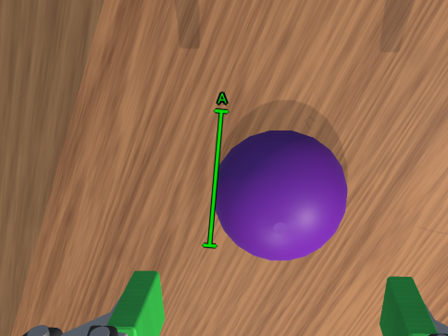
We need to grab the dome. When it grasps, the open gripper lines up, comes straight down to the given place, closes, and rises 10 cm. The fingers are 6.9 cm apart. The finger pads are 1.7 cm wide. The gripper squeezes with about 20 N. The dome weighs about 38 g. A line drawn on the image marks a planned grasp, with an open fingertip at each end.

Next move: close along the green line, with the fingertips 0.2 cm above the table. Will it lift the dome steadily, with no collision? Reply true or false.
false
